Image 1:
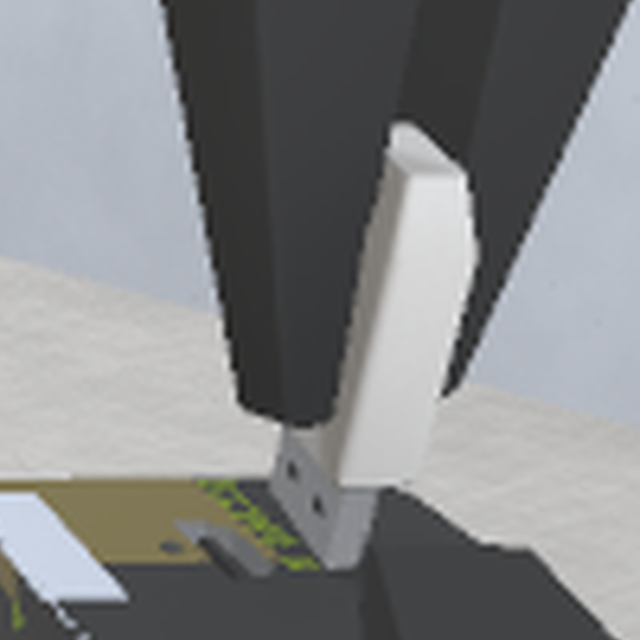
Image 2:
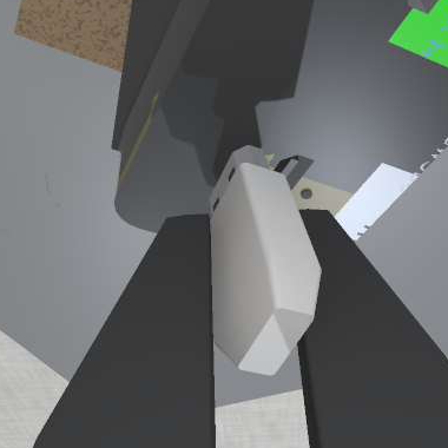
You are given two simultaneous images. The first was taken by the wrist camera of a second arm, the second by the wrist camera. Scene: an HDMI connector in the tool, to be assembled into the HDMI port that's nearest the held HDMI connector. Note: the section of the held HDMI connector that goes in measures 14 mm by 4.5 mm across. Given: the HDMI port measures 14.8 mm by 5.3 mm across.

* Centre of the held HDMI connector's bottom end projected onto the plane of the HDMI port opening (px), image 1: [316, 545]
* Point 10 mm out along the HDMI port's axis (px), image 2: [285, 227]
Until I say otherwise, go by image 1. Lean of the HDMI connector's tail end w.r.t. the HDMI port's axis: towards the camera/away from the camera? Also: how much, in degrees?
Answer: Towards, 11°
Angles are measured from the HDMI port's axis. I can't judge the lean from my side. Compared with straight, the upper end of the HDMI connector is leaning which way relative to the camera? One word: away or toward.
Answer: toward
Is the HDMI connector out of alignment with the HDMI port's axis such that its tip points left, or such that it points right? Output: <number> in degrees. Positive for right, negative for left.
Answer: -4
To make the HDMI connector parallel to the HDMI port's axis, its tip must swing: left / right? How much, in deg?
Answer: Right, 4°
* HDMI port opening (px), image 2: [279, 184]
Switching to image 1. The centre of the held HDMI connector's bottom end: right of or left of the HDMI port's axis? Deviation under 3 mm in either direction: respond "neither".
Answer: Right
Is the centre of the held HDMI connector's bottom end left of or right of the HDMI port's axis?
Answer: Right
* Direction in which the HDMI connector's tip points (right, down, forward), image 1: [-0.09, 0.84, 0.53]
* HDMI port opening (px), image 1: [227, 548]
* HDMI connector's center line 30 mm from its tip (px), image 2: [265, 304]
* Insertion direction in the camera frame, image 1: [-0.06, 0.94, 0.35]
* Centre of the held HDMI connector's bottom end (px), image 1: [318, 528]
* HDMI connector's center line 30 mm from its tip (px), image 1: [392, 223]
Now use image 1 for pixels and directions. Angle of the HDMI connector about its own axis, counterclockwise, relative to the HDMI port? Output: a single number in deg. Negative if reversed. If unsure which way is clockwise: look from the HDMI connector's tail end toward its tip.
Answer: 0
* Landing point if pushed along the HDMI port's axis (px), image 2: [232, 172]
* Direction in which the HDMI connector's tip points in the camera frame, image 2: [-0.11, -0.59, 0.80]
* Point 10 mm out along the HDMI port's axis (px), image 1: [241, 442]
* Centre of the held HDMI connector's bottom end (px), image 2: [232, 178]
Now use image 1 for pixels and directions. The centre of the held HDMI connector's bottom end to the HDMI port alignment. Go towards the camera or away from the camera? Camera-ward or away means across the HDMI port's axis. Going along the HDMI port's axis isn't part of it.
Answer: Towards
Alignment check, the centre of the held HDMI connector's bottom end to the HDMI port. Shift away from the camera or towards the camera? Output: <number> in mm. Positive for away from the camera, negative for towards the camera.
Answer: -4.3
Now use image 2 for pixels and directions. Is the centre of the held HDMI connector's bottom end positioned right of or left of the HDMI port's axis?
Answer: Left
